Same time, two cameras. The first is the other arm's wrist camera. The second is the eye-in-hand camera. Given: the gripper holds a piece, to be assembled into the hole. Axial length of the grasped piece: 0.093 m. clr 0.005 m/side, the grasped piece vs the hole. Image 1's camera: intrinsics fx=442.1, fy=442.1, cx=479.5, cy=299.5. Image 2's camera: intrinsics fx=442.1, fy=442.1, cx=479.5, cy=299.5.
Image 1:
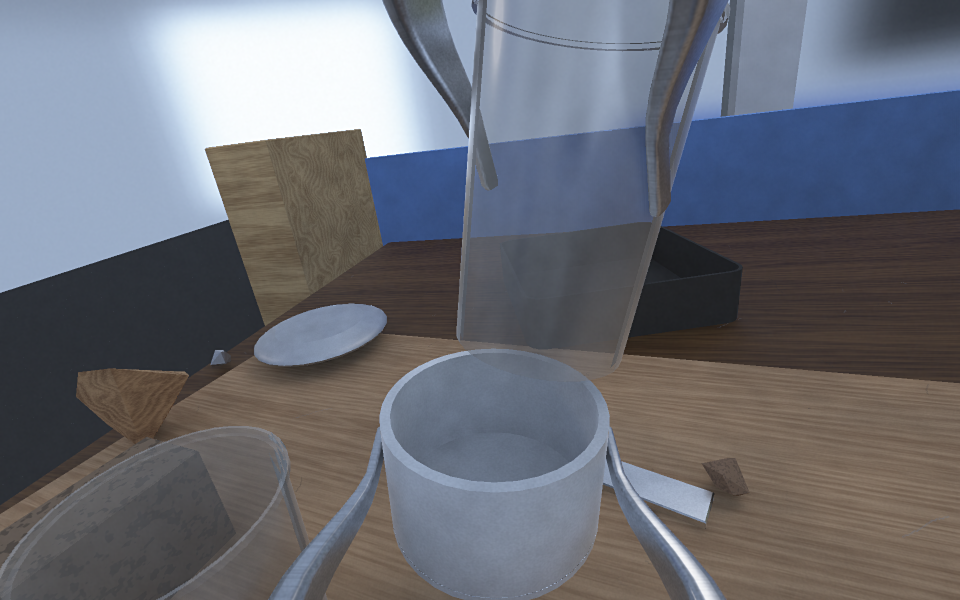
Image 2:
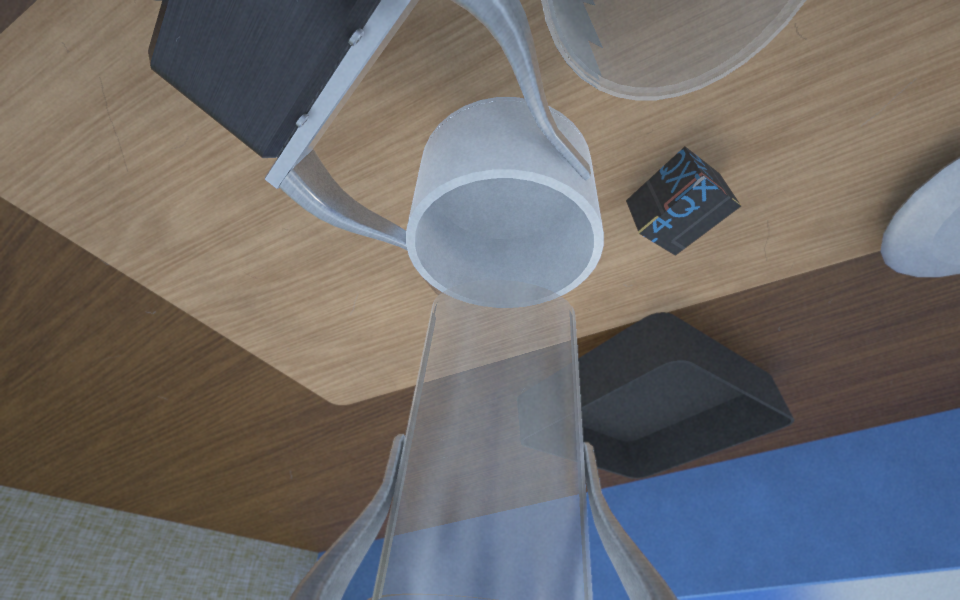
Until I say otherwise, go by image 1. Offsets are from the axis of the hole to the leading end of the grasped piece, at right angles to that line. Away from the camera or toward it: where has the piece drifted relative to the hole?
Away from it
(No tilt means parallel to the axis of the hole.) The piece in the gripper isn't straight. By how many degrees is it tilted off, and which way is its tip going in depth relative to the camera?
4°, tip toward the camera
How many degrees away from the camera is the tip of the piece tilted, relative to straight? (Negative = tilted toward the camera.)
-4°
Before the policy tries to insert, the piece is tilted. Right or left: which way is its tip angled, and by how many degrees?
Left, 7 degrees
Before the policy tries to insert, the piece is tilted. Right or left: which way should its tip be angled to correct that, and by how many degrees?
Right, 7 degrees
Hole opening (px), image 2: (503, 250)
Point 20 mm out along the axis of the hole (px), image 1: (493, 347)
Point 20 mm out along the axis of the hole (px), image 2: (502, 295)
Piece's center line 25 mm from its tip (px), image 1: (550, 266)
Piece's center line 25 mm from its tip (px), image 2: (498, 381)
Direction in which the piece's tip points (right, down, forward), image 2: [0.09, -0.87, 0.48]
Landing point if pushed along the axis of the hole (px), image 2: (503, 287)
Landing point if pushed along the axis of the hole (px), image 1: (536, 377)
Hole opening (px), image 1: (493, 403)
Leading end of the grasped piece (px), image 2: (502, 316)
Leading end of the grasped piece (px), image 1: (537, 339)
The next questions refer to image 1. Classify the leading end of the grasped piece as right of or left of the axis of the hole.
Right
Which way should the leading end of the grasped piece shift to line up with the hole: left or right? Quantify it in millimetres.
13.6 mm left
